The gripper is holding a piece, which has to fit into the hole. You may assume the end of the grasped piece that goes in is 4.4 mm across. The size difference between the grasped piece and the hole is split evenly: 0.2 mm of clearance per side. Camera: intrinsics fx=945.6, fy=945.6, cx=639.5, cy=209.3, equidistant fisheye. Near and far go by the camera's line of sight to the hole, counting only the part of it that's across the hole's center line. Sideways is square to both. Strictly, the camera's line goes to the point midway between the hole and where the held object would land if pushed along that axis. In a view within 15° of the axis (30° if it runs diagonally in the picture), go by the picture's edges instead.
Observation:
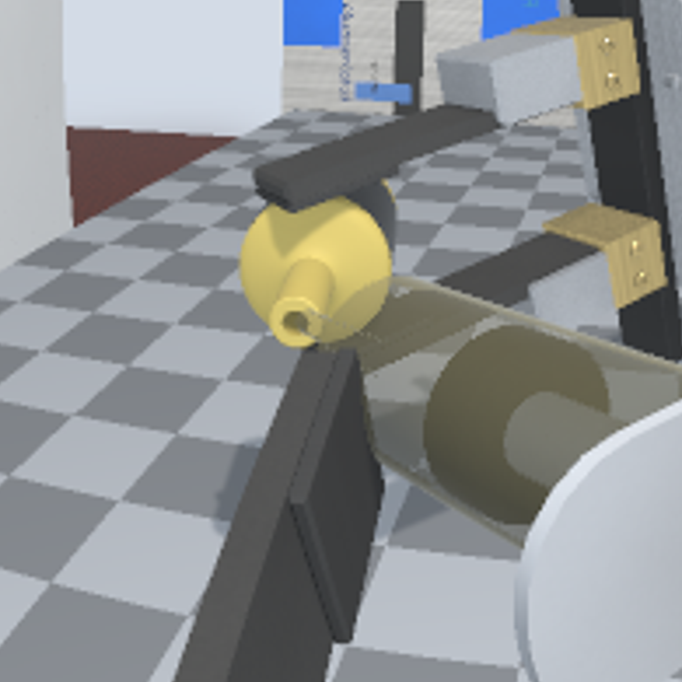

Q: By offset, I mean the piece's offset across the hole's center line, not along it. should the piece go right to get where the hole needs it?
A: no

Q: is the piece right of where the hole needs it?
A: yes

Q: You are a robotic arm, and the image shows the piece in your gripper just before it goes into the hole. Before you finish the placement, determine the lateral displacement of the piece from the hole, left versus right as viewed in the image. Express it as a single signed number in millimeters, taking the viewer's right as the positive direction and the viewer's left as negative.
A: +1.6 mm

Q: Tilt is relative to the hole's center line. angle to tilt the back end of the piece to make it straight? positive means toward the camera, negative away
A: -19°

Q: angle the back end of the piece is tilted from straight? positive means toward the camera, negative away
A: +19°

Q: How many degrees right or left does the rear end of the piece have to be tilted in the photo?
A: 29° left.

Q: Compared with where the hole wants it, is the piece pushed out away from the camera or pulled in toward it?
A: Pulled in

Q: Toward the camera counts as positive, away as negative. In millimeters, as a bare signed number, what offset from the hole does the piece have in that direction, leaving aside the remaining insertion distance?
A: 11.5

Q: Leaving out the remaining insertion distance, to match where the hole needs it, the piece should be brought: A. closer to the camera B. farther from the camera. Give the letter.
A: B
